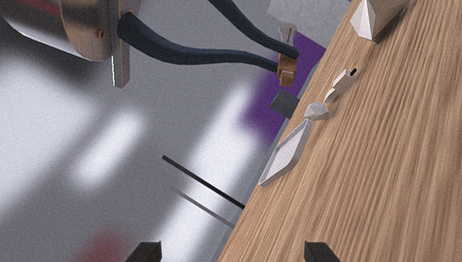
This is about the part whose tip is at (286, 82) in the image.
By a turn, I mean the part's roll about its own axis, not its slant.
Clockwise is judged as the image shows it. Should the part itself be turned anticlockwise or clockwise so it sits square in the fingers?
Clockwise
